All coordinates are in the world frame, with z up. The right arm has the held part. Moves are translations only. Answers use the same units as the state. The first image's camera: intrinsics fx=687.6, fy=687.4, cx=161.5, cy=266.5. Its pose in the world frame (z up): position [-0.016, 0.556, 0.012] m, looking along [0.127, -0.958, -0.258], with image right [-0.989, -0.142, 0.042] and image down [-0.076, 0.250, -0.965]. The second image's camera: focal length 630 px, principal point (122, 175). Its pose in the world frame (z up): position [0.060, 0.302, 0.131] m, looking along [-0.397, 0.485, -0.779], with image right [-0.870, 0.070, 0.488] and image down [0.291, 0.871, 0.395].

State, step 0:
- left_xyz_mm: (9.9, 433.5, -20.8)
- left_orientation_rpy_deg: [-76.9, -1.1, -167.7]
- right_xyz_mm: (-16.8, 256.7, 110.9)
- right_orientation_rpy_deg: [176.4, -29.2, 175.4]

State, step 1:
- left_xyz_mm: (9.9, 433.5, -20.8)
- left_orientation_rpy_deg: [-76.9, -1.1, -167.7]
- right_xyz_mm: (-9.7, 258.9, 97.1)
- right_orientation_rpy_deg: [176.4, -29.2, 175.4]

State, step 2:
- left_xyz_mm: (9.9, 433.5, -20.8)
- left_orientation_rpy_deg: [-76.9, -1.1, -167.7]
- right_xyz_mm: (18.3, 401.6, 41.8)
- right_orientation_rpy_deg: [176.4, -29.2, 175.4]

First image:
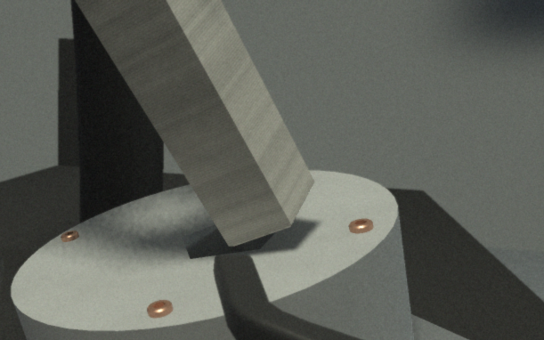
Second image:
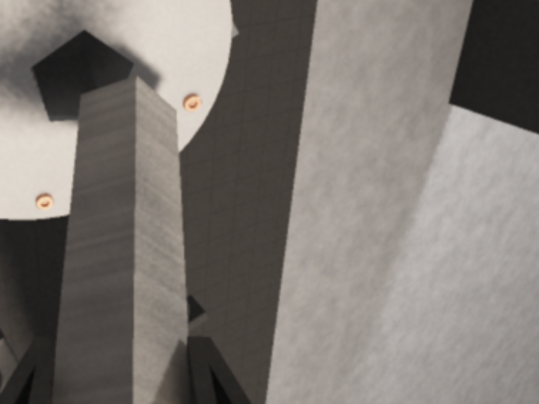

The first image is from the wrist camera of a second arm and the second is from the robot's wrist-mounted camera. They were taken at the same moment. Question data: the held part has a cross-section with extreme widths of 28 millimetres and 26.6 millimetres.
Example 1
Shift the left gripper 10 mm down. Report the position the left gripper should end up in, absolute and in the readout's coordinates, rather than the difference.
(9.9, 433.5, -30.8)
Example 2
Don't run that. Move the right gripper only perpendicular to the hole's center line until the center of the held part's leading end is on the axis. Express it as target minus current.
(11.0, -7.7, -1.7)
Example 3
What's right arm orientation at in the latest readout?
[176.4, -29.2, 175.4]
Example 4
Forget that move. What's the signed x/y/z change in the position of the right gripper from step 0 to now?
(35.1, 144.9, -69.1)
